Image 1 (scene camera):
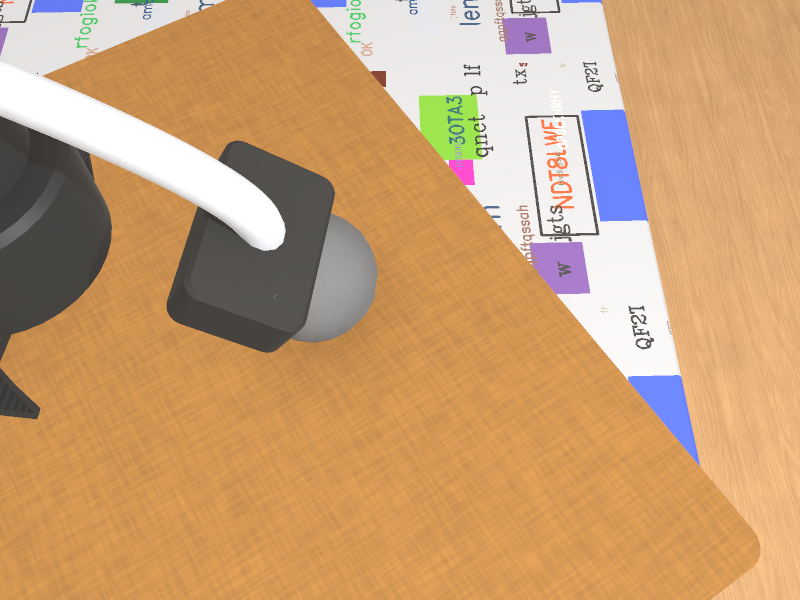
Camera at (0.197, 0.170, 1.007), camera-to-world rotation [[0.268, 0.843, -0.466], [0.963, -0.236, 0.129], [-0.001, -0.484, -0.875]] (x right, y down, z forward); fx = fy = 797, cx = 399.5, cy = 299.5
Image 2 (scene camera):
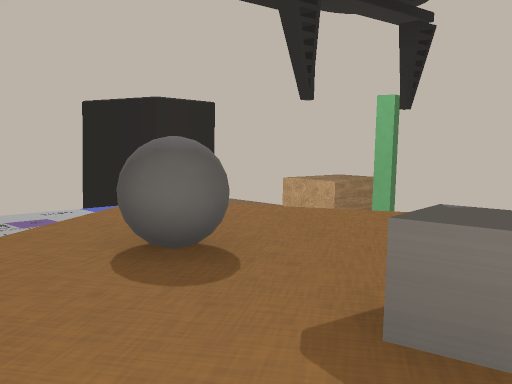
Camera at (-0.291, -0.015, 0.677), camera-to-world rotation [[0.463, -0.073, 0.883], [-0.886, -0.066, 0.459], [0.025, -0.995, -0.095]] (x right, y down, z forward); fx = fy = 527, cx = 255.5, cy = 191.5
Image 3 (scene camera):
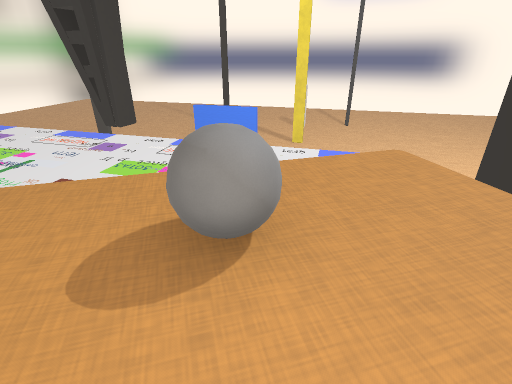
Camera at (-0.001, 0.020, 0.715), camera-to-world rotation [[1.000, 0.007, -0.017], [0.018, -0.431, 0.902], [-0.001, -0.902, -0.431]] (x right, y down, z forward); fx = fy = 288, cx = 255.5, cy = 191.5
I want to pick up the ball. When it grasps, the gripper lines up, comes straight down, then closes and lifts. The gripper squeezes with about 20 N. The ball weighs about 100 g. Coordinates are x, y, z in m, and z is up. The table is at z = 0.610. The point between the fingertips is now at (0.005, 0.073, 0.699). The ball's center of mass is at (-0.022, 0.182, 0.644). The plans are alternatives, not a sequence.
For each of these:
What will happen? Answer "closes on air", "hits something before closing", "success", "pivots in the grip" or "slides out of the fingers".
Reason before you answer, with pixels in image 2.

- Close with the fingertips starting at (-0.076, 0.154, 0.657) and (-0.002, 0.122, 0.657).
Open fingertips: (156, 179) and (274, 176)
Their height above the table: 0.047 m
Way in: clear.
Between the pads: nothing. They close 0.012 m to the side of it.
Answer: closes on air

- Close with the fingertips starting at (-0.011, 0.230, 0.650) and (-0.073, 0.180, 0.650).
Open fingertips: (127, 178) and (121, 189)
Their height above the table: 0.040 m
Way in: clear.
The fingers overlap it by 0.016 m from their tips.
They meet a corner or a slope.
That's too steep for friction to hold.
Answer: slides out of the fingers

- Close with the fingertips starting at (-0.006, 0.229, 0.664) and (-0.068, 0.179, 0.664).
Open fingertips: (133, 157) and (129, 162)
Their height above the table: 0.054 m
Way in: clear.
The fingers overlap it by 0.005 m from their tips.
They meet a corner or a slope.
That's too steep for friction to hold.
Answer: slides out of the fingers

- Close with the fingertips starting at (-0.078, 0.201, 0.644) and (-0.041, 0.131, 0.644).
Open fingertips: (84, 198) and (229, 201)
Their height above the table: 0.034 m
Way in: clear.
Between the pads: nothing. They close 0.003 m to the side of it.
Answer: closes on air

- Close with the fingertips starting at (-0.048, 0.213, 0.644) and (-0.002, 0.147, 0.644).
Open fingertips: (108, 192) and (238, 194)
Their height above the table: 0.034 m
Way in: clear.
The fingers overlap it by 0.036 m from their tips.
Width at the pads: 0.068 m
Once gripped, the pads press on it head-on.
Weight: about 100 g
Center of mass: (174, 192), 0.003 m horizontally from the middle of where it's gripped
The pads can hold that.
Answer: success
